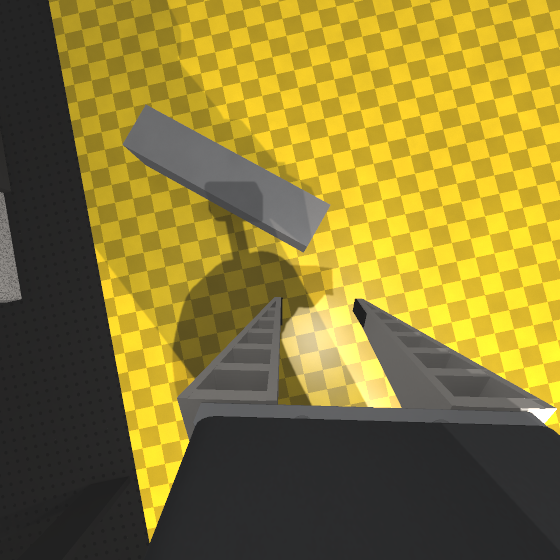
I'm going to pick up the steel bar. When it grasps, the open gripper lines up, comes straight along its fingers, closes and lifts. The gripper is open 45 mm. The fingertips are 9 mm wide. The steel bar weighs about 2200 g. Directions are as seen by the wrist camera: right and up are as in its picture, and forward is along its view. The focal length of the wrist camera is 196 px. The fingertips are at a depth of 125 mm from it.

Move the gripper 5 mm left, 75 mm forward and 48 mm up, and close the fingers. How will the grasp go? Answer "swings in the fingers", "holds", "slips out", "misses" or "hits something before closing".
slips out

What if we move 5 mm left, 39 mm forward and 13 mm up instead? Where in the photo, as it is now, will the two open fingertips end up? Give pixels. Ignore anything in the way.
(276, 282) and (330, 283)

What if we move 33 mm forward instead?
(282, 298) and (338, 299)
